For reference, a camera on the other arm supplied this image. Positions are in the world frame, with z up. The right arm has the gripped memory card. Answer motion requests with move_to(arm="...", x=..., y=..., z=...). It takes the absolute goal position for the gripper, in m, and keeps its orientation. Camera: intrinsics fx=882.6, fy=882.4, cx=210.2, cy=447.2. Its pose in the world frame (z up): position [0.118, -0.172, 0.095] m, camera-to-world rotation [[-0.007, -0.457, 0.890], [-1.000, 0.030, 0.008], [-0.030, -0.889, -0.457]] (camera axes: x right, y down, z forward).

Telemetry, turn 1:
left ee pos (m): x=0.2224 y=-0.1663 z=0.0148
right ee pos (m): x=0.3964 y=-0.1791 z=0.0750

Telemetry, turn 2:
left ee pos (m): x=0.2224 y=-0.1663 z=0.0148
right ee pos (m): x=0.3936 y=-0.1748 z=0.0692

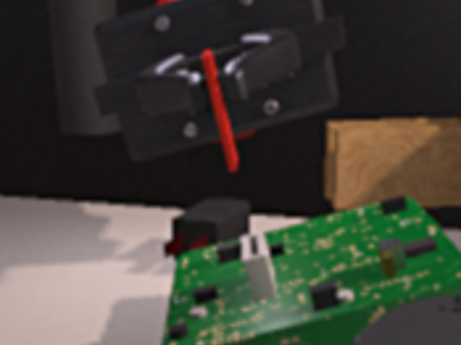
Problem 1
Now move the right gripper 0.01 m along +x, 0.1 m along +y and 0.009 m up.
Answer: move_to(arm="right", x=0.4036, y=-0.0748, z=0.0782)
